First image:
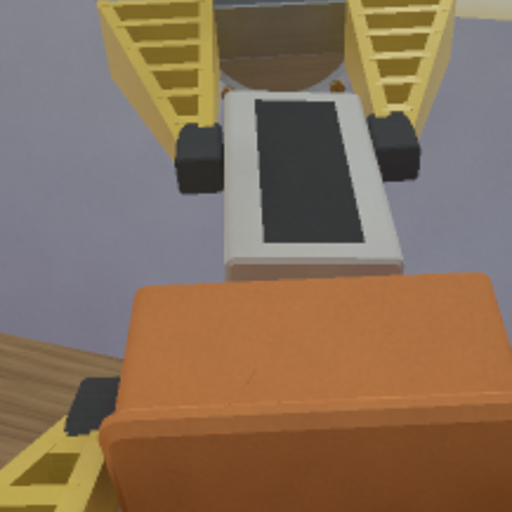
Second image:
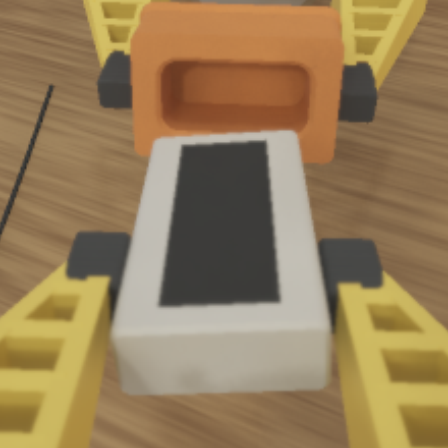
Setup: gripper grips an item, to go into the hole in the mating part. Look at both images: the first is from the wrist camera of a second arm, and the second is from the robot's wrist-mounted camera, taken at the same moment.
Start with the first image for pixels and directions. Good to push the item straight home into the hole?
Not yet. Swing the item's rear end 2° right and 2° toward the camera, pivoting on its leading end. Twist it 5° clockwise, as seen from its rear end. Move the item 6.2 mm toward the camera. Then push it straight in.
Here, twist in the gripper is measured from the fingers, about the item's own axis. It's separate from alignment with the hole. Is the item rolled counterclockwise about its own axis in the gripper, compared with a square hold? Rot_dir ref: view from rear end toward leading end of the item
Yes
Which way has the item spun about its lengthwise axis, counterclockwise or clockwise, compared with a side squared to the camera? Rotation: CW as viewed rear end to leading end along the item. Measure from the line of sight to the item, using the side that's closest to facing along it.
Counterclockwise
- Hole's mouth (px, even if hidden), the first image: (314, 355)
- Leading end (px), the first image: (314, 289)
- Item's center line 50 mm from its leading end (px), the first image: (295, 146)
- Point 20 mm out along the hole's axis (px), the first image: (309, 271)
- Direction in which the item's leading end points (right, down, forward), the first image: [0.09, 0.66, -0.75]
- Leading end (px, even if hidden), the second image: (226, 159)
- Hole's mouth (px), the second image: (234, 100)
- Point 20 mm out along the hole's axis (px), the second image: (231, 132)
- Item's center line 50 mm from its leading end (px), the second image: (223, 301)
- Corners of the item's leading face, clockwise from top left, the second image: (156, 139), (293, 131), (294, 178), (162, 185)
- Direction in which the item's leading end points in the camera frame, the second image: [0.04, -0.48, 0.87]
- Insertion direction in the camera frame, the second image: [0.08, -0.45, 0.89]
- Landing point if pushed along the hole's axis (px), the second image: (230, 122)
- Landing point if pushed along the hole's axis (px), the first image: (320, 380)
